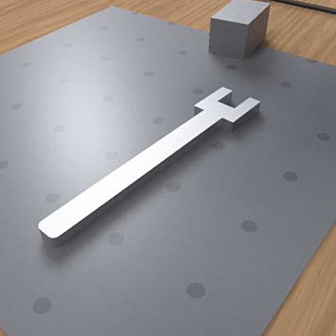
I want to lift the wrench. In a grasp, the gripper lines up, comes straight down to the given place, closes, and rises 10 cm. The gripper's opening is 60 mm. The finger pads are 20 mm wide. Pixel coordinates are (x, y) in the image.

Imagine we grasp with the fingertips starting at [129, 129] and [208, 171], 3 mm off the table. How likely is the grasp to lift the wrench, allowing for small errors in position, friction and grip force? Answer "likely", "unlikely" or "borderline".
likely
